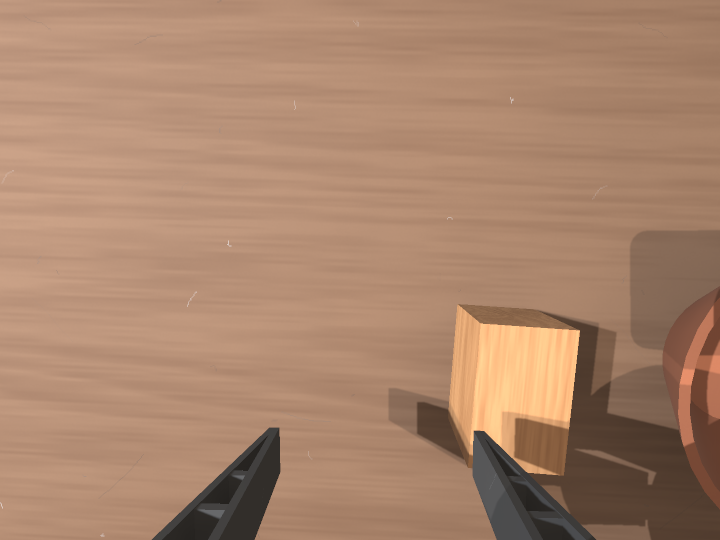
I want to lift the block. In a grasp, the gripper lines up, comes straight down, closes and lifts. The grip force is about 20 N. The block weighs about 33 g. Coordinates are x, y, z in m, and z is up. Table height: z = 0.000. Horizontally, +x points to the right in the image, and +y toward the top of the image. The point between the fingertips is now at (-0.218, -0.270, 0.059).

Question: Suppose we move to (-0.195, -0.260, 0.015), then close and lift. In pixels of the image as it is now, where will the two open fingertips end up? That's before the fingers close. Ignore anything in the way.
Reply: (366, 367) and (508, 368)

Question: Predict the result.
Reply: A finger hits the block on the way in.

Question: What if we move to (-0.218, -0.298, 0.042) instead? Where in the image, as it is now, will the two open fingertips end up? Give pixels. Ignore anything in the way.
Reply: (293, 505) and (458, 509)
